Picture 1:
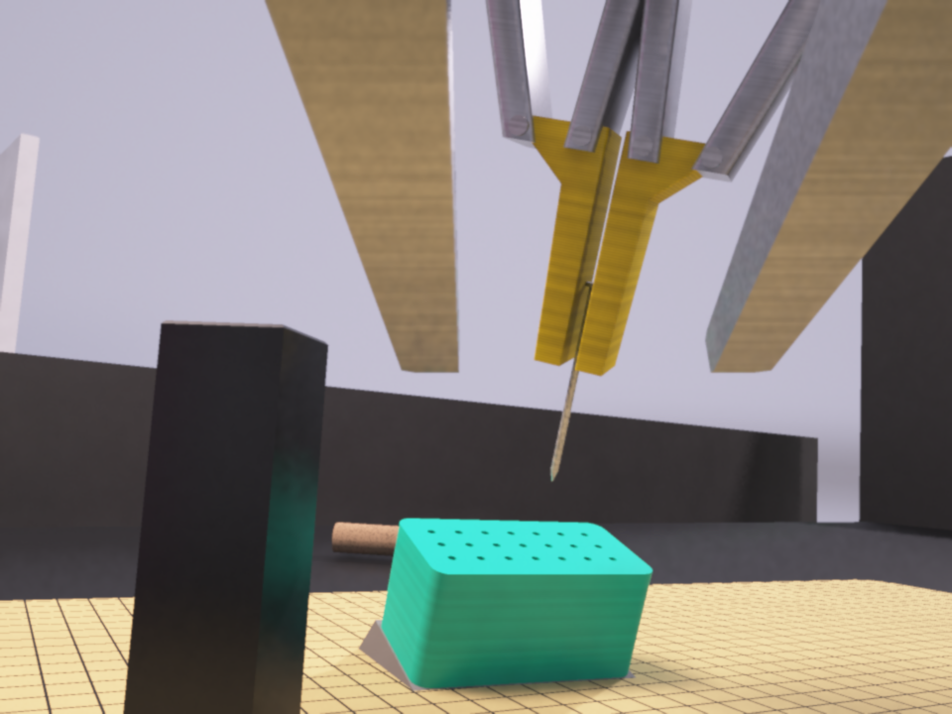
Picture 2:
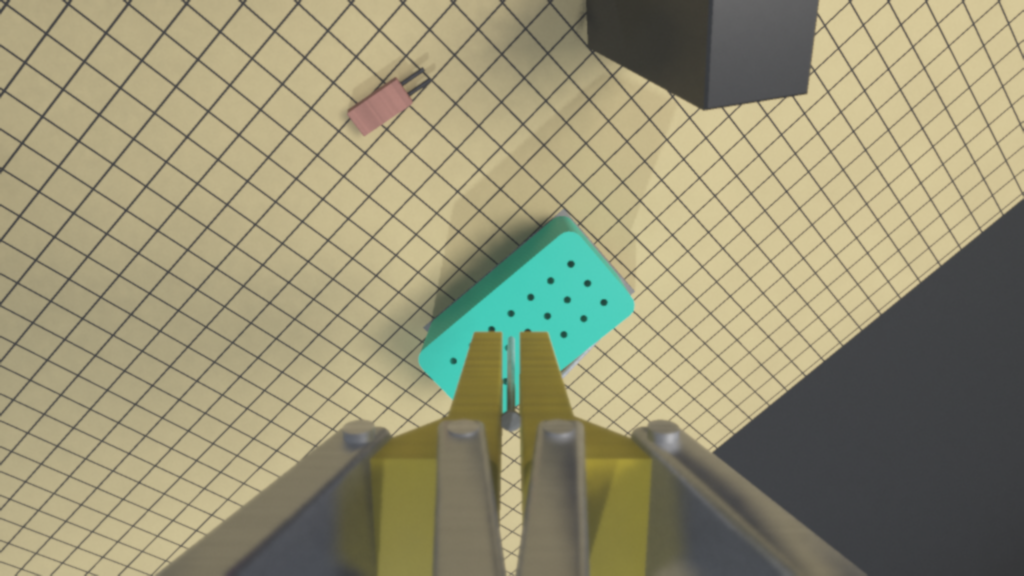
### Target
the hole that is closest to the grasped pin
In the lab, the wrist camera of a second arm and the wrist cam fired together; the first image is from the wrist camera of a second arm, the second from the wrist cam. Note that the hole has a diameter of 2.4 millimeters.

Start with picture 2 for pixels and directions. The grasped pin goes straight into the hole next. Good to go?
Yes. It's lined up and straight, so slide it straight in.
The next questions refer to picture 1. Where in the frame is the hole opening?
(535, 558)
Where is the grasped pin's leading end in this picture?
(552, 481)
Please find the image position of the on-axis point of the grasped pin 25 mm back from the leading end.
(572, 386)
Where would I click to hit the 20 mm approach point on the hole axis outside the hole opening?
(551, 485)
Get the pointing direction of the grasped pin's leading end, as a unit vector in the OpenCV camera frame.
[-0.18, 0.97, 0.18]
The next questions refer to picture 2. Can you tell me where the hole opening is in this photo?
(510, 313)
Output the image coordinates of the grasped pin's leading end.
(510, 336)
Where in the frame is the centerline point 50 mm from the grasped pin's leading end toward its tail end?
(510, 419)
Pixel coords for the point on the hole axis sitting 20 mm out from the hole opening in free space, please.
(510, 335)
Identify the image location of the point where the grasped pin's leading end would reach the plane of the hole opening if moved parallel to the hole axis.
(510, 312)
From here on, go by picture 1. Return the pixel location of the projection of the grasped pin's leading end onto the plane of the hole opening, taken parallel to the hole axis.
(535, 558)
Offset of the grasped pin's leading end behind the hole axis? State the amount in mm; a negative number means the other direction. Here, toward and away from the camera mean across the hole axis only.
0
